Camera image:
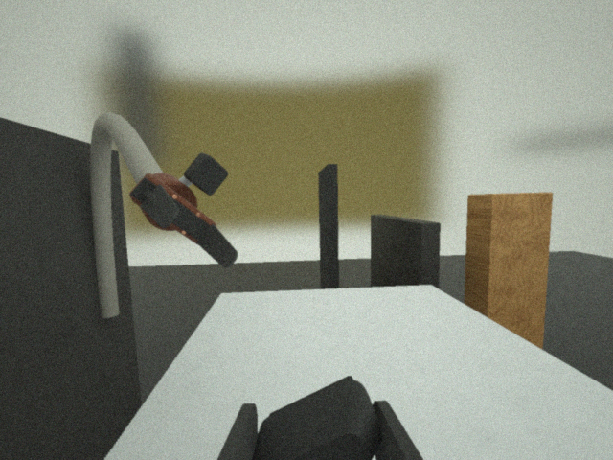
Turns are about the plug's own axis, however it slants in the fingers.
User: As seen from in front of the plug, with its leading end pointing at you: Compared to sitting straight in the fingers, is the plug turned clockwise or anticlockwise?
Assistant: Clockwise
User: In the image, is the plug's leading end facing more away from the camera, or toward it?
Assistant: Away
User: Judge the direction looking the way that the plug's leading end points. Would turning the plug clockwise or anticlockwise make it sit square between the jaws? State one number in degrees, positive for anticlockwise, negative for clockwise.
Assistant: -25
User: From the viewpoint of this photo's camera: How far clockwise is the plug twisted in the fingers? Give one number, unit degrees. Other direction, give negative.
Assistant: -25
